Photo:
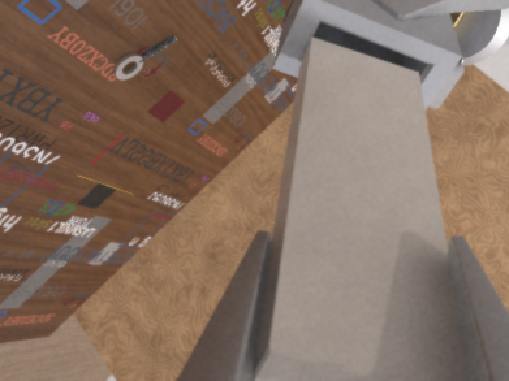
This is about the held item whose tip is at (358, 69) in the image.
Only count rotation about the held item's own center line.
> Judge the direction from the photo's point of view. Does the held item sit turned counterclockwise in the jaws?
No

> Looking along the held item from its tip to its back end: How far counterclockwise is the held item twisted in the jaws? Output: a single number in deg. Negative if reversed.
21

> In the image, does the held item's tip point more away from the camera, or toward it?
Away
